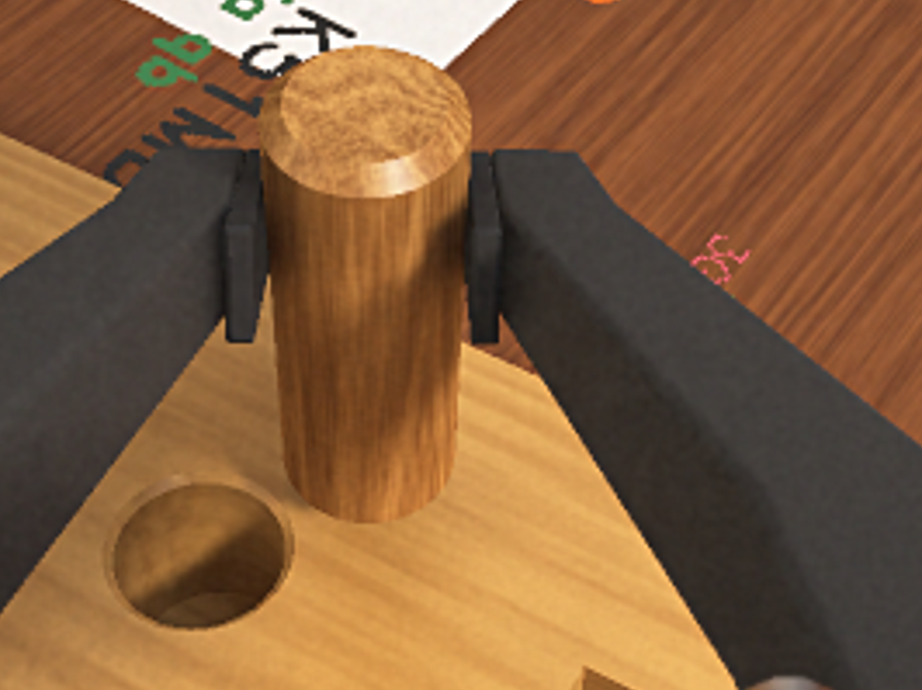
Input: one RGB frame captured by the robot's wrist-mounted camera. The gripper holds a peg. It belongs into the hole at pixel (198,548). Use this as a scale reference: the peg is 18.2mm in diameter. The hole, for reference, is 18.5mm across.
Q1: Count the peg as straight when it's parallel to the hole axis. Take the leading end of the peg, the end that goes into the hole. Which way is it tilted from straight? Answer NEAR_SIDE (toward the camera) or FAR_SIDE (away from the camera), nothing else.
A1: FAR_SIDE
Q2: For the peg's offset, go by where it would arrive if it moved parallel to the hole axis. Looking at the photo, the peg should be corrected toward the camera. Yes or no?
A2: Yes
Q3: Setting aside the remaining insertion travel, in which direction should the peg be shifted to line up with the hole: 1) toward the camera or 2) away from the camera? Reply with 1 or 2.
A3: 1
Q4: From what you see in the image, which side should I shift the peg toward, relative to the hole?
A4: The left
